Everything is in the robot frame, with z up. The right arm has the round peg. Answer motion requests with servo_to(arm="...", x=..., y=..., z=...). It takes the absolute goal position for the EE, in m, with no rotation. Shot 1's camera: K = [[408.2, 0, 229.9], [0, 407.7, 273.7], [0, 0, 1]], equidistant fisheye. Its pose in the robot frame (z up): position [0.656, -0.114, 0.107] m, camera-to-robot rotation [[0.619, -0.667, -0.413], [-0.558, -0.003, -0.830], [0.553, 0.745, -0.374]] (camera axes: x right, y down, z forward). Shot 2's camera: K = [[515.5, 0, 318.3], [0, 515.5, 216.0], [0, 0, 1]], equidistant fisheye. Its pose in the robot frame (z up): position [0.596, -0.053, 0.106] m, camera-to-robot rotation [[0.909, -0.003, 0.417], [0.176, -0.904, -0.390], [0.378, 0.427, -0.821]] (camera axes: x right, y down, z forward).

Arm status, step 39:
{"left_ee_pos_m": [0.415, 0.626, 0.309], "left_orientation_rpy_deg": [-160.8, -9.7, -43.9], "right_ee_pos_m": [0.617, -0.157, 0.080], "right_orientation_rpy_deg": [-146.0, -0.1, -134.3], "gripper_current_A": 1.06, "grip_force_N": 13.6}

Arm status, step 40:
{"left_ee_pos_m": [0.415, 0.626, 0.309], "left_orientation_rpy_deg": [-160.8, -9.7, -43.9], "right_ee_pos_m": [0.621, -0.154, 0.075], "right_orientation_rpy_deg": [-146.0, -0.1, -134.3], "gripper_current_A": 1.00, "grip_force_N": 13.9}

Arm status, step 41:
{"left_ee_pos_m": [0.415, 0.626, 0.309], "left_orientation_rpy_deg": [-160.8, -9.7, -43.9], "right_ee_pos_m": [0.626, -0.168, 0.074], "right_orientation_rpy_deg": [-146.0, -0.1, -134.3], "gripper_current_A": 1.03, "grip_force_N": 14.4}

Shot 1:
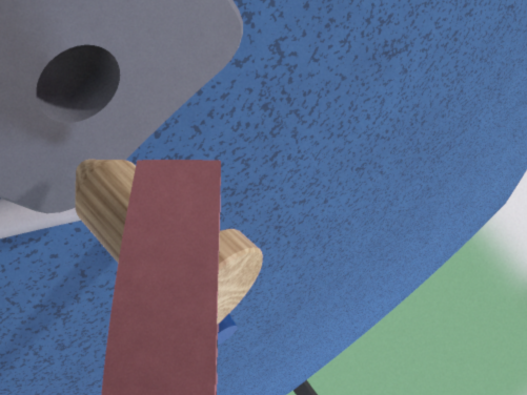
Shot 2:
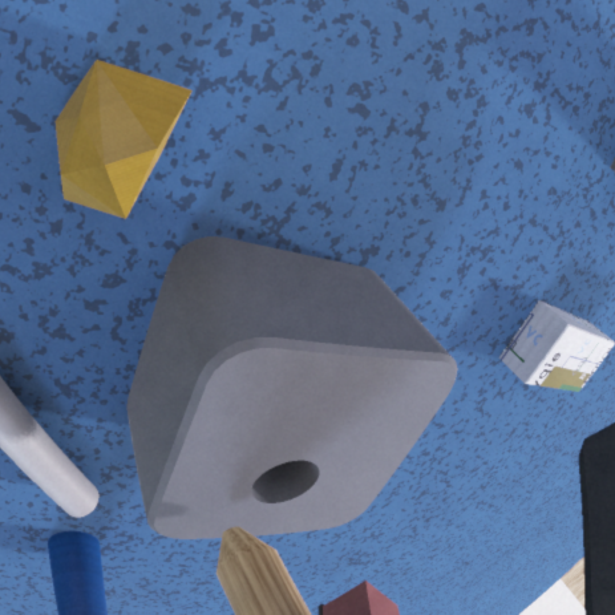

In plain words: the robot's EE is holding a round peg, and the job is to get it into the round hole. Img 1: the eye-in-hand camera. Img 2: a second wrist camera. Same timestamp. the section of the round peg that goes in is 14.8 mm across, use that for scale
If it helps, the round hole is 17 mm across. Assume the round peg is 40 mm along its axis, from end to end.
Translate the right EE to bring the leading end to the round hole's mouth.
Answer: servo_to(arm="right", x=0.640, y=-0.160, z=0.068)
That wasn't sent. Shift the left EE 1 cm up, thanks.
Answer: servo_to(arm="left", x=0.415, y=0.626, z=0.319)
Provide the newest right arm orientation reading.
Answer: [-146.0, -0.1, -134.3]
